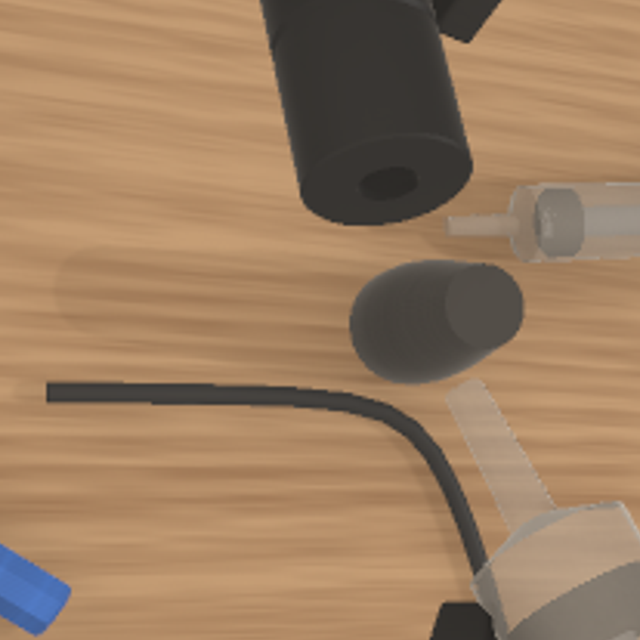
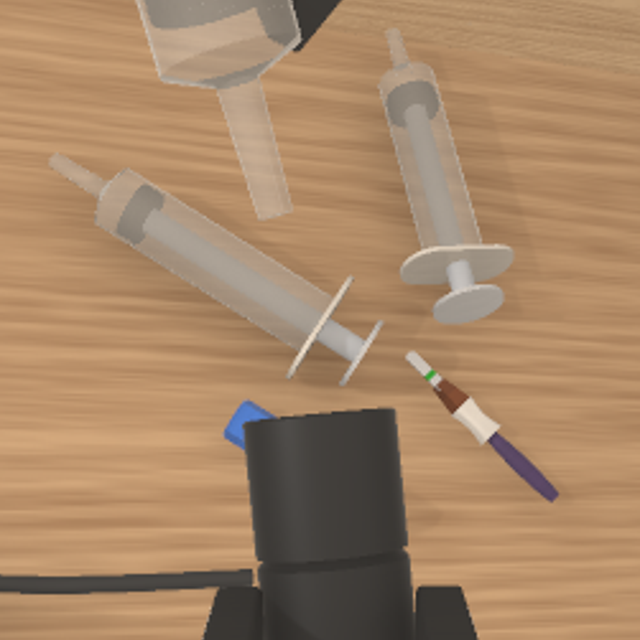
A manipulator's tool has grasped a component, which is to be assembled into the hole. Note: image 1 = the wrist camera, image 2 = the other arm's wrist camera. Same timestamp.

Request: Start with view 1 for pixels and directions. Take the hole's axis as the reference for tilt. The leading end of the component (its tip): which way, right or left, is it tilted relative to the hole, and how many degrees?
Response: Left, 14°
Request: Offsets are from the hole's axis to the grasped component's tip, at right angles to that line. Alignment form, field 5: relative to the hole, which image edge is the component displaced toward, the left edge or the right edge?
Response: Right edge
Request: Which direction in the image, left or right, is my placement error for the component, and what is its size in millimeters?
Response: Right, 3.1 mm
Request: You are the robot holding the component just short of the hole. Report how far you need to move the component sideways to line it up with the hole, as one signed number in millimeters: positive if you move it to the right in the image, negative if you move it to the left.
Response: -3.1 mm
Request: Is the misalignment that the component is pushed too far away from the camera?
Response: Yes
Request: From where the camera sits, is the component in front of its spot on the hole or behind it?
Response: behind
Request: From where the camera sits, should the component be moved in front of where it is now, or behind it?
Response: in front
